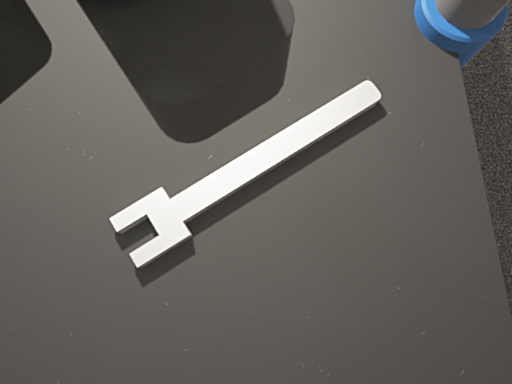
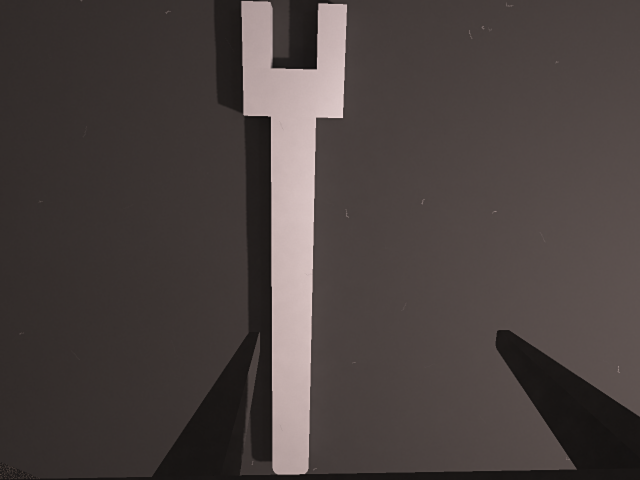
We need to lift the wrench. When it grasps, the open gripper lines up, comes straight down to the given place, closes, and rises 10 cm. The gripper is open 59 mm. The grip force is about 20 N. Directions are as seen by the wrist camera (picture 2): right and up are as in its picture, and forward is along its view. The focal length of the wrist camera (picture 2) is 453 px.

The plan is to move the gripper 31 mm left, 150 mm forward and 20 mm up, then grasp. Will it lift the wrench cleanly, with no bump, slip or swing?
Yes.

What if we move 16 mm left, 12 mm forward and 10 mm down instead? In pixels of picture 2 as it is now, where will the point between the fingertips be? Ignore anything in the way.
[314, 364]

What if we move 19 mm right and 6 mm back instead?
[463, 344]

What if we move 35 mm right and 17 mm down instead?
[521, 406]
